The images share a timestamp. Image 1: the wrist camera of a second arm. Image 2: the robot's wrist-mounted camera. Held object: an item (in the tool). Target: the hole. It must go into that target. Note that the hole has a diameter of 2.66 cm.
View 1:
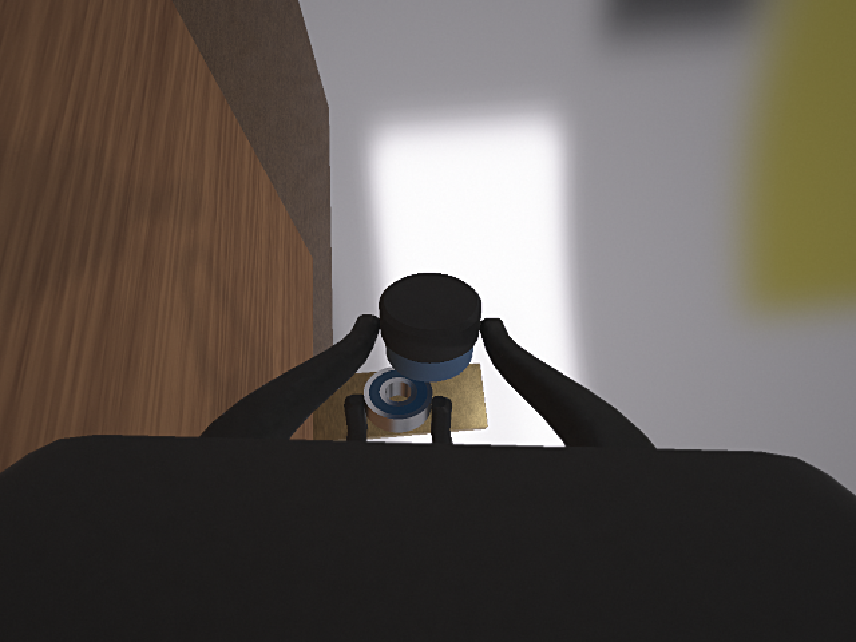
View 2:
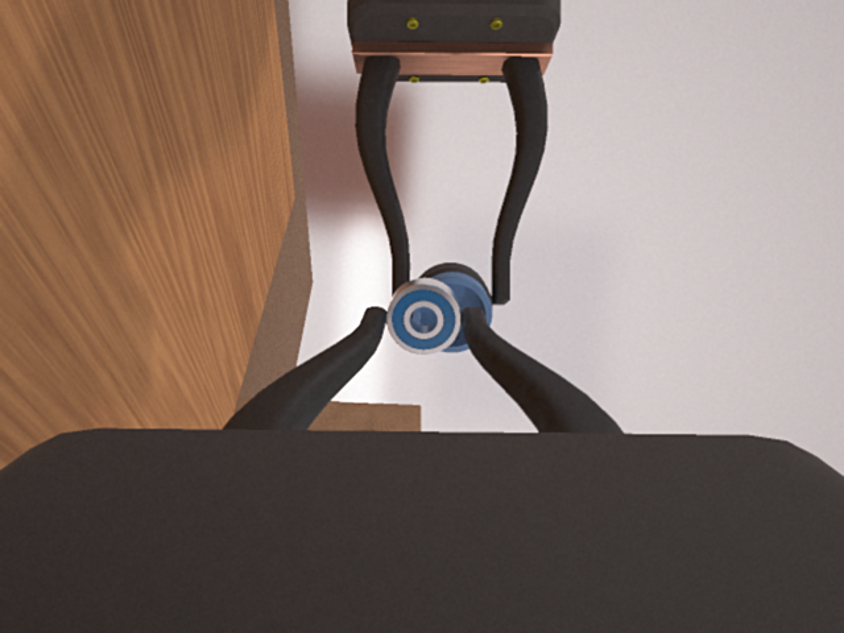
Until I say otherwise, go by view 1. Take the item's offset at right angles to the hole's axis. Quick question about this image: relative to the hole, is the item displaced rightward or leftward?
It's displaced leftward.
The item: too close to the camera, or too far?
Too close
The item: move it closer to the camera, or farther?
Farther
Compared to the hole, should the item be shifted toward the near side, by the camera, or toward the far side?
Toward the far side, 5.8 mm.
